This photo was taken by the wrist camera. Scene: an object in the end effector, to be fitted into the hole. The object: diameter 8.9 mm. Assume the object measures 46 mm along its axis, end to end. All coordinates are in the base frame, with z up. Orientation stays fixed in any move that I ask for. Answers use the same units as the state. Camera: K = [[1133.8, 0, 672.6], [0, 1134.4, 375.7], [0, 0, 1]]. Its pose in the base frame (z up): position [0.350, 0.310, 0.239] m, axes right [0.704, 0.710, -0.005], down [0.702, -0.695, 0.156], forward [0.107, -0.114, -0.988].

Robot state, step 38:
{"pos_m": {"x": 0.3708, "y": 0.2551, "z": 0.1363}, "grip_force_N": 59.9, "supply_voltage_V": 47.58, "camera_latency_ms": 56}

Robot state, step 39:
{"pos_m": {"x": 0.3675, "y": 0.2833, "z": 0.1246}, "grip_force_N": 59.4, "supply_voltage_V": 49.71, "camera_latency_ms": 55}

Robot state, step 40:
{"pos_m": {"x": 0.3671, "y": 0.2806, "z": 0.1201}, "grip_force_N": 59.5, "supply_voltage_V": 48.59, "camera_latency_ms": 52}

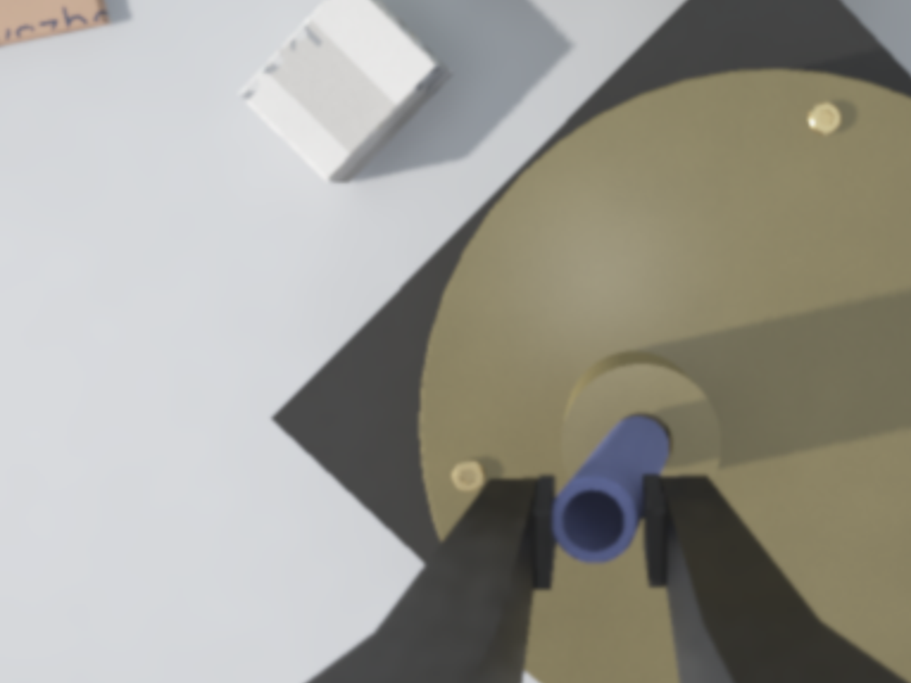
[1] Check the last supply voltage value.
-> 48.59 V

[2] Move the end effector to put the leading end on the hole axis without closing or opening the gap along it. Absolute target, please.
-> {"x": 0.3674, "y": 0.2812, "z": 0.1200}
